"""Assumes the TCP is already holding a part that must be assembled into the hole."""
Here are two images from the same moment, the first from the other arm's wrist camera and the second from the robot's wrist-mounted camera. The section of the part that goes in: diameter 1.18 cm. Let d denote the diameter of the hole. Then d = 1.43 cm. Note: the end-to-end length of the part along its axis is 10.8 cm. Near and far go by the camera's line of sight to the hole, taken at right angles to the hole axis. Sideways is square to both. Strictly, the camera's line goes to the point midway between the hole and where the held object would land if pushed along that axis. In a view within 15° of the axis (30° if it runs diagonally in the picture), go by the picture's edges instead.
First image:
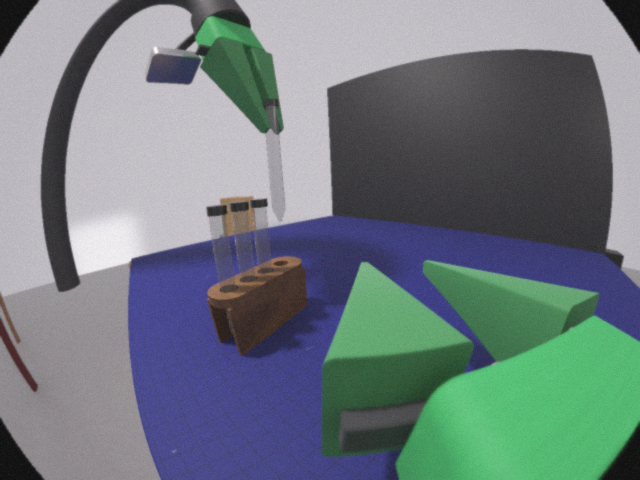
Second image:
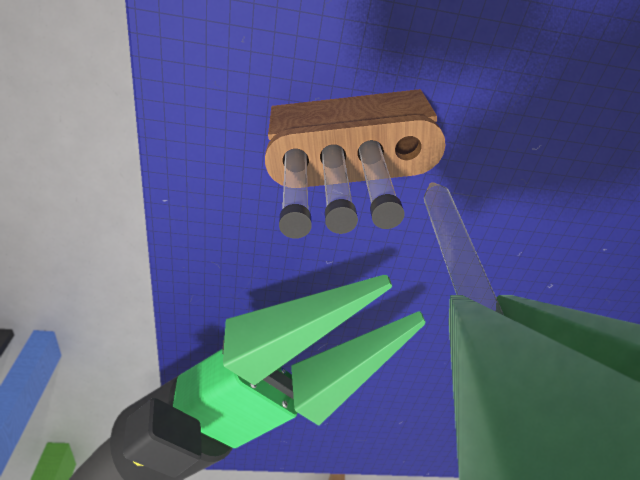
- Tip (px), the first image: [280, 221]
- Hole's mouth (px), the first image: [280, 263]
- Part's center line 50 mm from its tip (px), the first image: [274, 163]
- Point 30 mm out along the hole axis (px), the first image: [277, 230]
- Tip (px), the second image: [432, 185]
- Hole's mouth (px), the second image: [408, 148]
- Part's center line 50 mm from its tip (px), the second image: [458, 251]
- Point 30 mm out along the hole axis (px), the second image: [420, 176]
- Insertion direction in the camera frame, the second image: [-0.05, -0.62, 0.78]
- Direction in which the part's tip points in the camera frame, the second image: [-0.01, -0.61, 0.79]
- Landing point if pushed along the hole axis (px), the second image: [415, 148]
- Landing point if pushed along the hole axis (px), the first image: [283, 262]

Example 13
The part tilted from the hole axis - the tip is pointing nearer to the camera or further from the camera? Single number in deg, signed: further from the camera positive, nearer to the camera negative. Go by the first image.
1

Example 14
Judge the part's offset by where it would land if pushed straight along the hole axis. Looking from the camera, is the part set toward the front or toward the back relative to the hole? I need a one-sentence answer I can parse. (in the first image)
It is set toward the back.

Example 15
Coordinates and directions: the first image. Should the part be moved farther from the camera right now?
No
